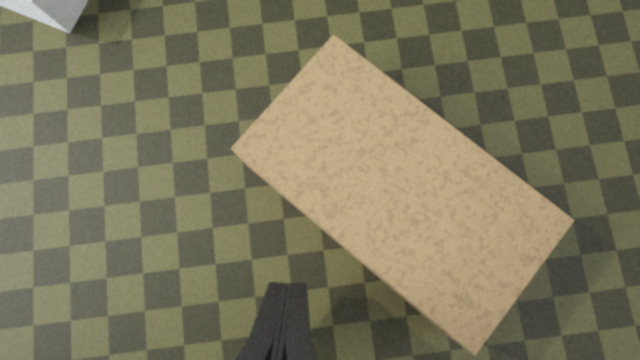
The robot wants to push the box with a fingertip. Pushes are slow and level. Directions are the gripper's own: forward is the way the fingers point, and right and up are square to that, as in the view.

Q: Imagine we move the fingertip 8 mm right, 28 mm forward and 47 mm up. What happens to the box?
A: It slides, and turns clockwise by about 35° (seen from above).
